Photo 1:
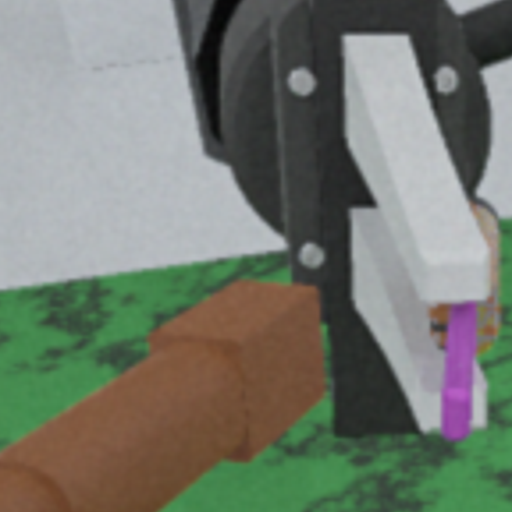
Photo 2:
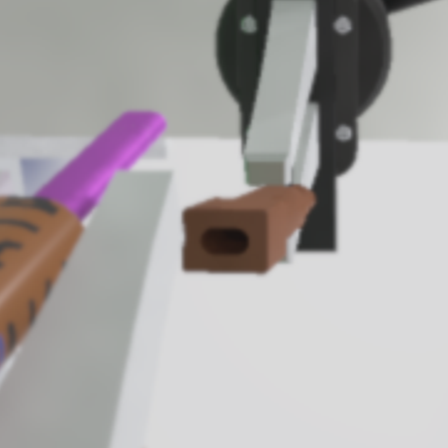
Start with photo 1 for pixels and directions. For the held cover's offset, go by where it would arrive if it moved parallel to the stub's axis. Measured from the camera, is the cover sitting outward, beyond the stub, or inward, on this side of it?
Inward

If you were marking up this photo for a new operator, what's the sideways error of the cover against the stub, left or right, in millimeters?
Left, 21 mm

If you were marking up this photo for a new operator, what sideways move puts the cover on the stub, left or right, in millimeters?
Right, 21 mm

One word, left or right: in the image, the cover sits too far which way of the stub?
left

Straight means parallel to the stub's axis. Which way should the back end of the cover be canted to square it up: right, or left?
It should be canted right.

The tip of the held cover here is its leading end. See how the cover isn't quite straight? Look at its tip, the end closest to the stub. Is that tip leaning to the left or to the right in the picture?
Right

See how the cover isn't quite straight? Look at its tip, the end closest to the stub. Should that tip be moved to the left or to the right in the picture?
Left

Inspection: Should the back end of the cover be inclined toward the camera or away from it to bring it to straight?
The back end should be inclined 6° toward the camera.
